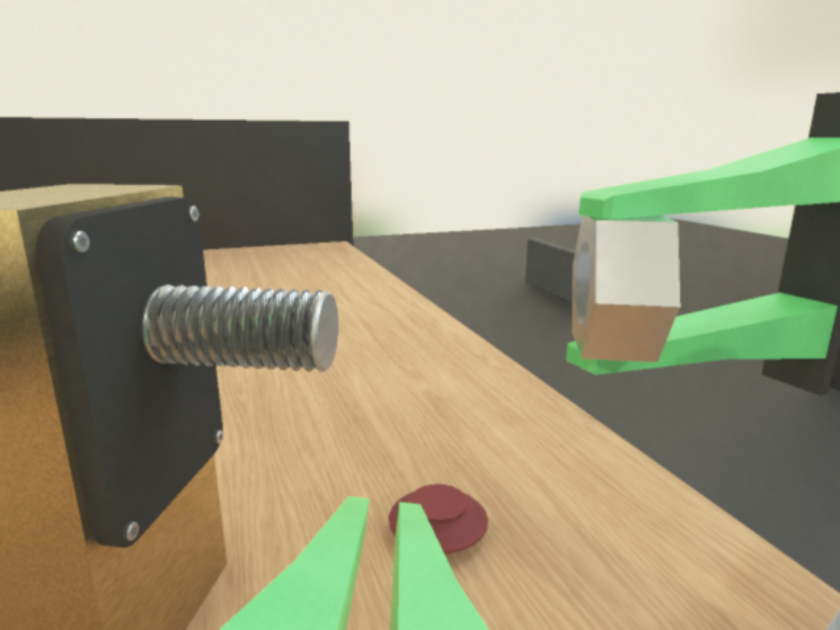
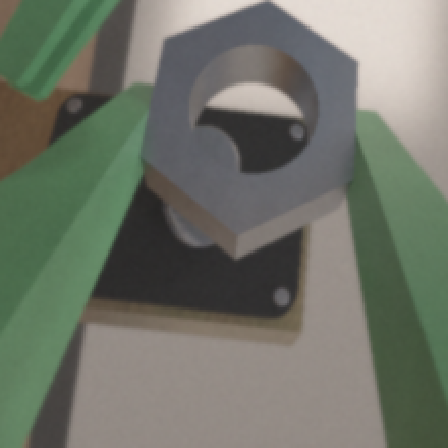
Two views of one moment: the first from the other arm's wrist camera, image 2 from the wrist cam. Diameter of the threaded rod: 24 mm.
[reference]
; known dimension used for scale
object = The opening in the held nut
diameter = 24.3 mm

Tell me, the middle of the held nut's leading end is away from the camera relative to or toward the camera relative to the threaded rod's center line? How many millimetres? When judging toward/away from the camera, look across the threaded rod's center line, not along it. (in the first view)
9.3 mm away

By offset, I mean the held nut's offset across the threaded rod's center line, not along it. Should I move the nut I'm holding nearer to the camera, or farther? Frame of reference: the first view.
I should move it nearer.

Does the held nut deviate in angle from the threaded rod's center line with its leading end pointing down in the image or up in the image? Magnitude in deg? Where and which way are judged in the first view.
0°

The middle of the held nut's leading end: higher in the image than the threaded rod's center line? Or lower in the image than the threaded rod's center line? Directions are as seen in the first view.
Higher
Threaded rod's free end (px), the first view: (328, 331)
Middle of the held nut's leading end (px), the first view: (582, 282)
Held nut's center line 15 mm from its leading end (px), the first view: (636, 284)
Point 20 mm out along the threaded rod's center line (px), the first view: (397, 334)
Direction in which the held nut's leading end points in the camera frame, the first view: [-0.99, -0.05, 0.12]
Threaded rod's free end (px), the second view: (199, 165)
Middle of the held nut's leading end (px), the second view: (250, 140)
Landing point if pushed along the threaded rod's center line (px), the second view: (240, 222)
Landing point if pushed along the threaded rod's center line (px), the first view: (339, 274)
